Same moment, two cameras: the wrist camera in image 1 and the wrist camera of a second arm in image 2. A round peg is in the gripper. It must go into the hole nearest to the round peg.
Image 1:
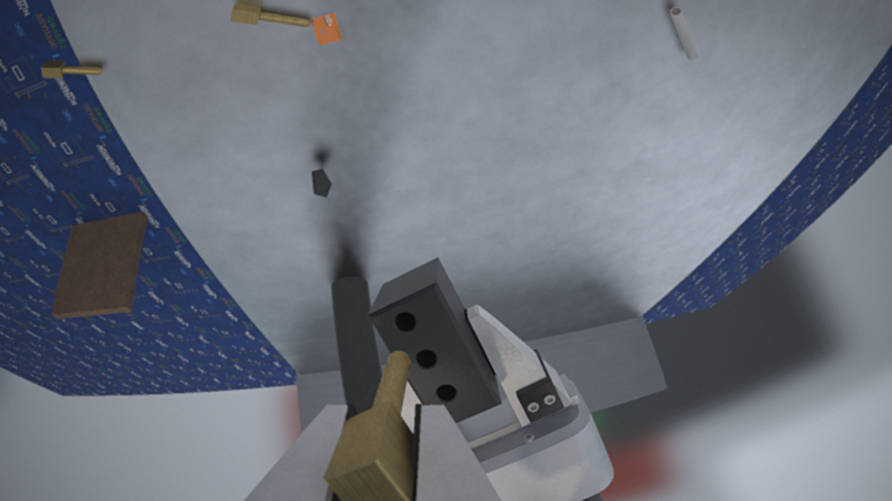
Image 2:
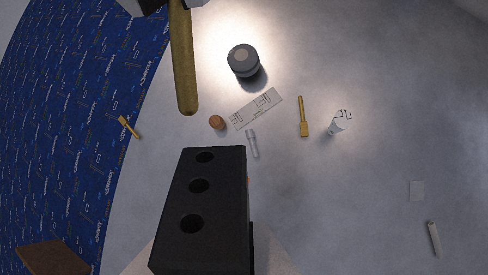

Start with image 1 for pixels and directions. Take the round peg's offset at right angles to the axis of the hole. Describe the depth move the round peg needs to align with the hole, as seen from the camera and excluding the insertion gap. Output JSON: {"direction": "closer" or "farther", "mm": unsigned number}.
{"direction": "closer", "mm": 4}
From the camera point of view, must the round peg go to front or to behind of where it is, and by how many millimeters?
To front, 4 mm
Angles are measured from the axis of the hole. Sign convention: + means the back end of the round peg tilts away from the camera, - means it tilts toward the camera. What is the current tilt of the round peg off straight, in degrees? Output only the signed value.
-4
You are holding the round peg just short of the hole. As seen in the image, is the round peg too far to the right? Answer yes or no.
Yes
